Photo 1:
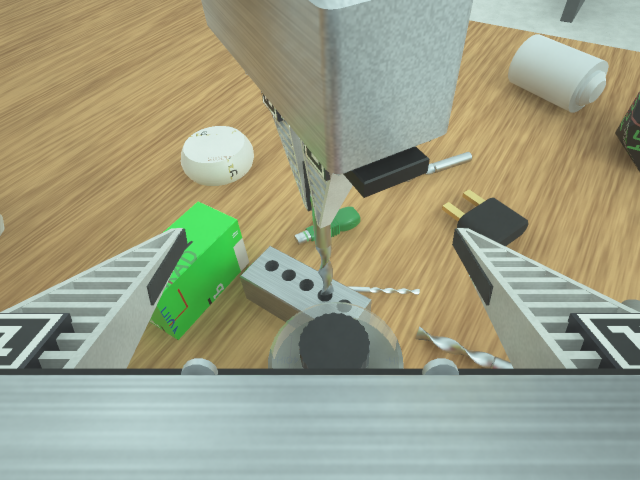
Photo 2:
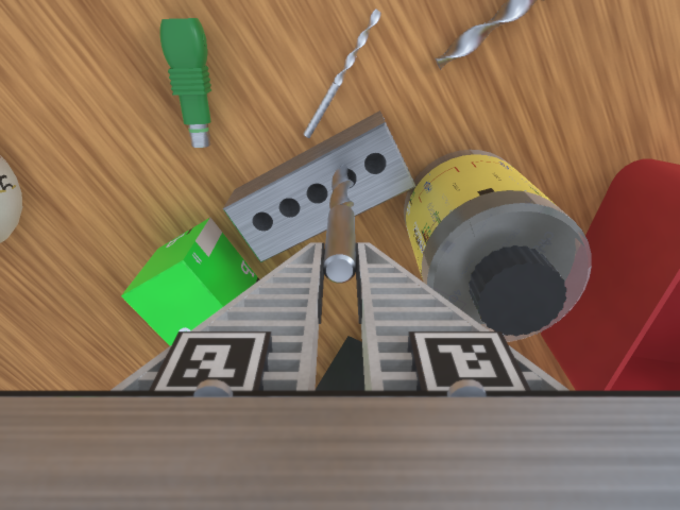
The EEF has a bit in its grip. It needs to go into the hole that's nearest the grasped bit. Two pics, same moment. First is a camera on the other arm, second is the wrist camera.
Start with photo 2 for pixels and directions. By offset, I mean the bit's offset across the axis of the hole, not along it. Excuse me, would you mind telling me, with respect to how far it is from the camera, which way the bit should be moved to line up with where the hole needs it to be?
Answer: Farther from the camera
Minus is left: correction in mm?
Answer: 1.1 mm
